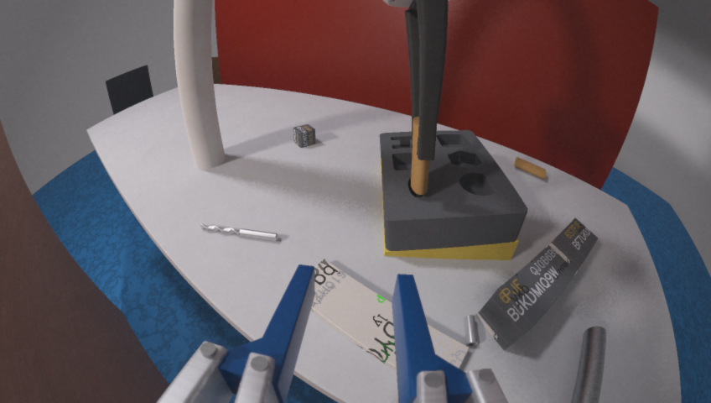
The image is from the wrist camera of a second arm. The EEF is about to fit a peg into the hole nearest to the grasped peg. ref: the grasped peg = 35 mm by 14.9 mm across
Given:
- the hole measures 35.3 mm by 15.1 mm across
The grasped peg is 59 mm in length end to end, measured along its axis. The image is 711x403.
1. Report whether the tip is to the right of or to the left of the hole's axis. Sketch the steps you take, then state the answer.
Tip at x=418, y=185, hole at x=416, y=186
Gap along the axis ≈ 4.0 mm
Pushed straight in, it lands at x=418, y=188
Its miss has a component of 2.6 px to the right
Scale that way ≈ 1.07 px/mm
Offset = 2.6 / 1.07 = 2.4 mm
Answer: right
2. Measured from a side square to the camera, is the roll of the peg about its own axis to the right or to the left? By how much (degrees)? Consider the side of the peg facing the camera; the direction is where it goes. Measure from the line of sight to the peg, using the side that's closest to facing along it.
8° right
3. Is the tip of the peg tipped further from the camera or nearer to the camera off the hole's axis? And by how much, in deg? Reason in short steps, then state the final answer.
Tip at x=418, y=185
20 mm back along its center line: x=420, y=165
If it were straight, that would be at x=419, y=166
The difference has a component of 1.4 px further from the camera
At about 0.58 px/mm, that's 1.4 / 0.58 = 2.4 mm
Its tail end leans asin(2.4 / 20) = 7° that way, so its tip points nearer to the camera
Answer: 7° nearer
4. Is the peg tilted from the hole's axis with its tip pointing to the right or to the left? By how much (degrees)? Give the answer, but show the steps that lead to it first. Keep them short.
Tip at x=418, y=185
20 mm back along its center line: x=420, y=165
If it were straight, that would be at x=419, y=166
The difference has a component of 0.7 px to the right
At about 1.14 px/mm, that's 0.7 / 1.14 = 0.6 mm
Its tail end leans asin(0.6 / 20) = 2° that way, so its tip points to the left
Answer: 2° left
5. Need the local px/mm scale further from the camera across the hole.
0.6
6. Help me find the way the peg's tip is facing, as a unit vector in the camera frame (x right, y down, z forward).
[0.06, 0.84, 0.54]
